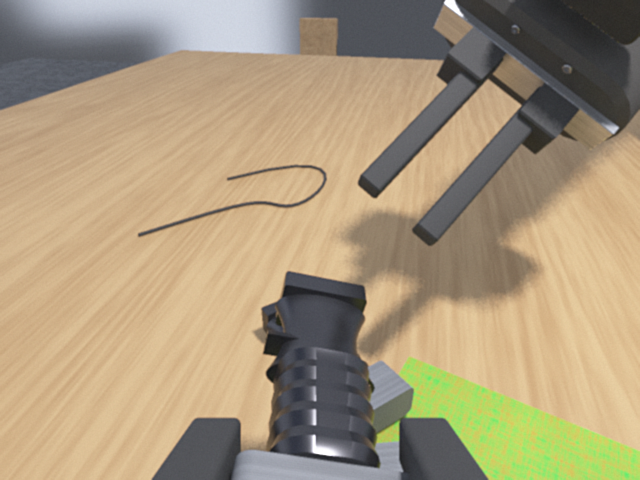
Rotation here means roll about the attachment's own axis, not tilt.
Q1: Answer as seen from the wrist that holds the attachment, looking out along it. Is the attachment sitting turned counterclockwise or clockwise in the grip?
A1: Clockwise
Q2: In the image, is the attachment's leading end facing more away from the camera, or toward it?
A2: Away
